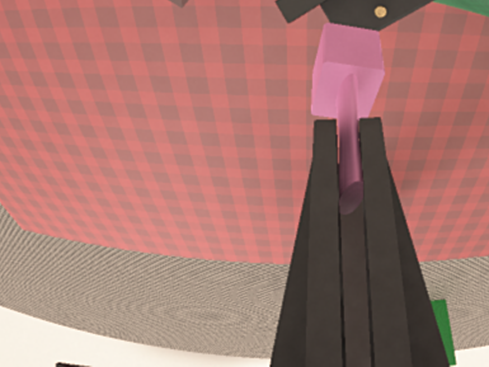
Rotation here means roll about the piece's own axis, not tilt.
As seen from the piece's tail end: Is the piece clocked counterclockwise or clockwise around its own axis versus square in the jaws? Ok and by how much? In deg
14.6° clockwise

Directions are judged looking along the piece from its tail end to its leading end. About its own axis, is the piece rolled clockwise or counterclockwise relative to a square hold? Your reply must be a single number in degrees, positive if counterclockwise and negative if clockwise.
-14.6
